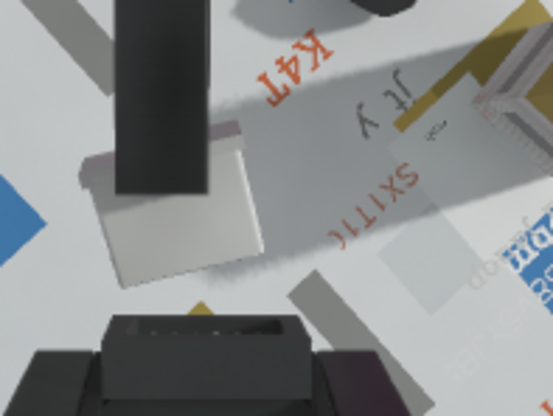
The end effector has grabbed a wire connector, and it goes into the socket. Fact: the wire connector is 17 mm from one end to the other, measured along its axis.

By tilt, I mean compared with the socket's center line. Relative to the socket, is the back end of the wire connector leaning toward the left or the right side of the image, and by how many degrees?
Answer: Toward the left side, 14 degrees
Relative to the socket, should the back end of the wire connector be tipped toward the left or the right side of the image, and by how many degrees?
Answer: Toward the right side, 14 degrees
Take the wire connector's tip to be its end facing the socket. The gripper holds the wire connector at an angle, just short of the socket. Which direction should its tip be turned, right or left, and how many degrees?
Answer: Left, 14 degrees
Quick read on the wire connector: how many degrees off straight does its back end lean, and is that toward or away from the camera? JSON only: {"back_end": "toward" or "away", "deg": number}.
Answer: {"back_end": "toward", "deg": 14}
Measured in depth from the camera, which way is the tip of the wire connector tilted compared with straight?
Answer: Away from the camera
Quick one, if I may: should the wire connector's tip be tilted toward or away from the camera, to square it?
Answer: Toward
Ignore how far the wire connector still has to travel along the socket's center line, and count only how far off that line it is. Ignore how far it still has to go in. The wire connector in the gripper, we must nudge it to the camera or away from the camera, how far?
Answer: To the camera, 2.9 mm.
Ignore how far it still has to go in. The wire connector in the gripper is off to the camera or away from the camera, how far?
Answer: Away from the camera, 2.9 mm.
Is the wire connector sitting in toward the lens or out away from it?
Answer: out
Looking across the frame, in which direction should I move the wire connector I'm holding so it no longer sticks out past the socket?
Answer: To the right.
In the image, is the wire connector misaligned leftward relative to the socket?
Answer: Yes
